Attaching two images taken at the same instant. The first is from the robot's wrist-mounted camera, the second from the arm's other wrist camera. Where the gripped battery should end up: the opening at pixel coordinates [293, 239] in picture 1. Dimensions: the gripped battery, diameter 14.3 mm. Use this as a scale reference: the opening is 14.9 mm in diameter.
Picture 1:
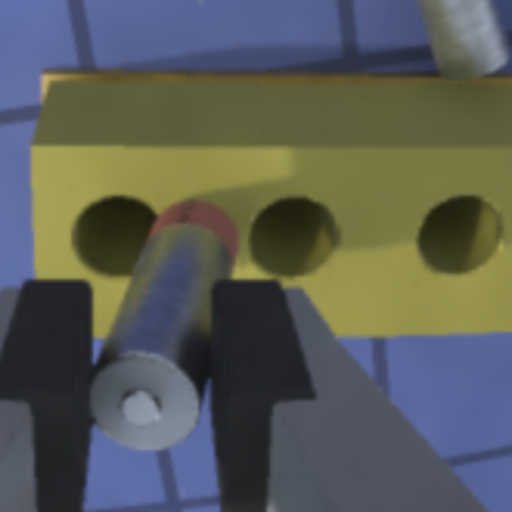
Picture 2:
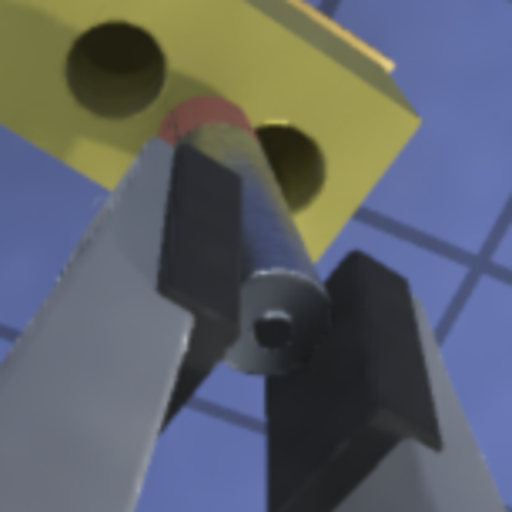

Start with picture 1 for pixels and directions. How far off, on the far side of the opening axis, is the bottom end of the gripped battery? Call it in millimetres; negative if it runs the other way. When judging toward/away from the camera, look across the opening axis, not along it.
-4.0
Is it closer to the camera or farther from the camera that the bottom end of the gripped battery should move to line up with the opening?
Farther
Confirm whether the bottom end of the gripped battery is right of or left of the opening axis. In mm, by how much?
Left, 15.8 mm
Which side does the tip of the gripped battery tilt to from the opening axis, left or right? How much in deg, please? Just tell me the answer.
Right, 9°
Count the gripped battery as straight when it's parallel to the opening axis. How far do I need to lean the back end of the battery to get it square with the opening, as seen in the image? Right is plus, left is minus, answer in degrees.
9°
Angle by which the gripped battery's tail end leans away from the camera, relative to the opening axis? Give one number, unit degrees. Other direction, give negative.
-4
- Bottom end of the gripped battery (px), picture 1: (195, 239)
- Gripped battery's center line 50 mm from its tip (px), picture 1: (141, 404)
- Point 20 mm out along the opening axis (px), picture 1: (308, 298)
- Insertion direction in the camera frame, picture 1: [0.00, -0.31, 0.95]
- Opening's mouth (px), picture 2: (115, 71)
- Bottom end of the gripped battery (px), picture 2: (204, 138)
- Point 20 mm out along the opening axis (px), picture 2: (110, 110)
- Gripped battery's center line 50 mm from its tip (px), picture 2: (271, 326)
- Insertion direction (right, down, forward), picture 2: [-0.07, -0.40, 0.92]
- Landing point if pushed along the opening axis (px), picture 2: (203, 134)
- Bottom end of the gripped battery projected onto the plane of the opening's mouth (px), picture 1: (195, 233)
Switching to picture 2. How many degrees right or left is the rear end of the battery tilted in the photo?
7° right.
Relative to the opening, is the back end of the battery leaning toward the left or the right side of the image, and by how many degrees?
Toward the right side, 7 degrees
